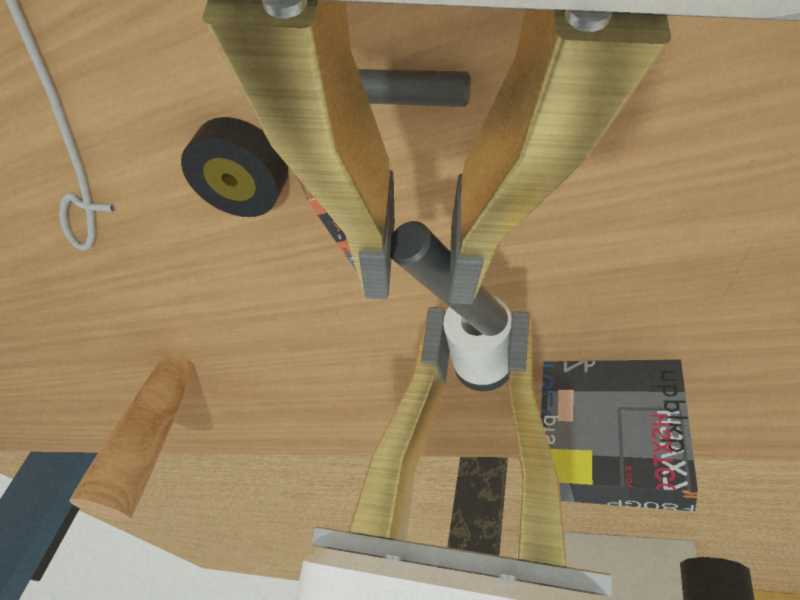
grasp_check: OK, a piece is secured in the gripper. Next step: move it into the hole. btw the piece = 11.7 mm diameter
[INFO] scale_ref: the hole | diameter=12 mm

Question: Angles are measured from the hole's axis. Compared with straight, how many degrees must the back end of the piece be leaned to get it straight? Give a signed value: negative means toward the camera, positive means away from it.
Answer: +10°

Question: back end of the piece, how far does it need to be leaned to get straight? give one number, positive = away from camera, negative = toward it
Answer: +10°

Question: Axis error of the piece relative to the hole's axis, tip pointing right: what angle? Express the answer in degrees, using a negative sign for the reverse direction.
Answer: 16

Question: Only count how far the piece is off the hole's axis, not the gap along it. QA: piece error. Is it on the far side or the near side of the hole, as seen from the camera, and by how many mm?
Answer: Near side, 4.9 mm

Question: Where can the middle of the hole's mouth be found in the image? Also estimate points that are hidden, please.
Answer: (477, 321)

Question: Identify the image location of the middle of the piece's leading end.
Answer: (492, 320)

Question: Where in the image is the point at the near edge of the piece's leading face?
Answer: (494, 333)

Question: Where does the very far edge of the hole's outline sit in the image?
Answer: (475, 307)

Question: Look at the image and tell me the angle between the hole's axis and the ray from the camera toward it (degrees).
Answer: 30

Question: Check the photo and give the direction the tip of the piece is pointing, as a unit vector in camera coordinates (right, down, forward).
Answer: [0.44, 0.32, 0.84]

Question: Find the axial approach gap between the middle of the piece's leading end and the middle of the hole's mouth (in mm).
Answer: 7.8

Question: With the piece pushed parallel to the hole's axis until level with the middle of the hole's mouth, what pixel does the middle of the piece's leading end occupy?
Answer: (493, 331)
